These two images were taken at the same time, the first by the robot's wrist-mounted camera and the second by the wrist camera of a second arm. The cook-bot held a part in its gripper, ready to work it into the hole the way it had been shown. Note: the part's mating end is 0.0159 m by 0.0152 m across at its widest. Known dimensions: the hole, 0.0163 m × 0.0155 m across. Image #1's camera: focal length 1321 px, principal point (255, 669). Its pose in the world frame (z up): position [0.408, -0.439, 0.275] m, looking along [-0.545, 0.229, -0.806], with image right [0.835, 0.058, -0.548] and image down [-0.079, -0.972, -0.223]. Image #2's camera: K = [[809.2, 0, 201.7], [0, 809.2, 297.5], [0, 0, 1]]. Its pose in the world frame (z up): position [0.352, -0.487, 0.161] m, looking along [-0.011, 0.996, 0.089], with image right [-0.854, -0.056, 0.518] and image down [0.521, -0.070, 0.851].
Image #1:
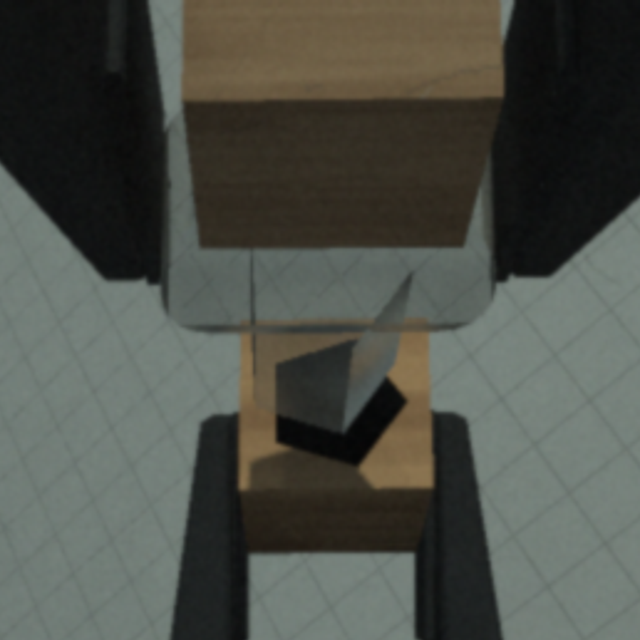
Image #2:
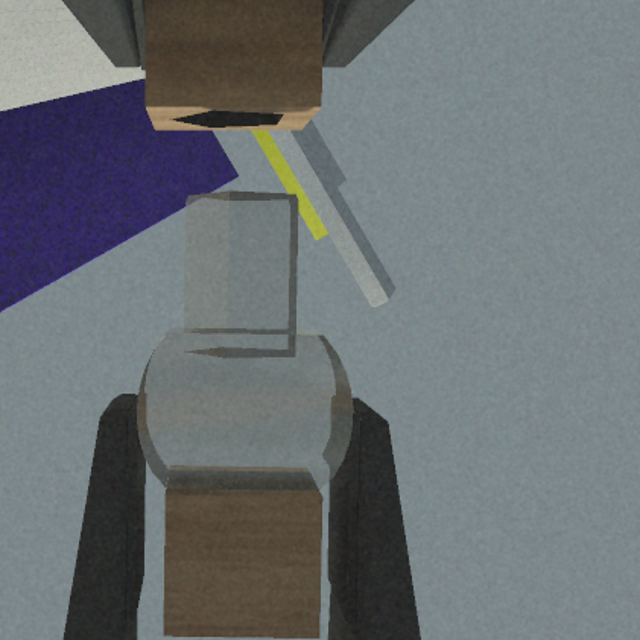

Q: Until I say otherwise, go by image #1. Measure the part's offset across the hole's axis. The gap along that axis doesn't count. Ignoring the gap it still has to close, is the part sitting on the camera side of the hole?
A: Yes
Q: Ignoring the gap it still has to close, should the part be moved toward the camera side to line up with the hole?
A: No
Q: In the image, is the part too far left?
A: Yes
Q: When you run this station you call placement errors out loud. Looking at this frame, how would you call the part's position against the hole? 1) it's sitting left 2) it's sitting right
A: 1
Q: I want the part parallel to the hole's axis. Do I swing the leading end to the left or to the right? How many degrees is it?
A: 1° right
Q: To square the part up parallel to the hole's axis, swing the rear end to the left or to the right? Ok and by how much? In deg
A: 1° left
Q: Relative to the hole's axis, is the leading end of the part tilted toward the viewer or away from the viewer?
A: Away
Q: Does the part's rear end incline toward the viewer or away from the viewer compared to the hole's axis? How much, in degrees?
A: 2° toward
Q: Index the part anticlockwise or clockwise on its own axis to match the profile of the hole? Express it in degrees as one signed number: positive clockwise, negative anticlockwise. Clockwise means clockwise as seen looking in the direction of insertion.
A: 0
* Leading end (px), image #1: (317, 367)
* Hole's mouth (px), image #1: (334, 402)
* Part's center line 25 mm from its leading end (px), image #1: (324, 251)
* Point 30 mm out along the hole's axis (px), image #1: (342, 266)
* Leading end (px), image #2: (245, 196)
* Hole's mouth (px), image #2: (230, 119)
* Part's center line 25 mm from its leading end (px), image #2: (242, 374)
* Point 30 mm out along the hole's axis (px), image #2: (230, 333)
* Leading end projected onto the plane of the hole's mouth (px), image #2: (246, 118)
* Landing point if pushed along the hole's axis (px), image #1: (316, 408)
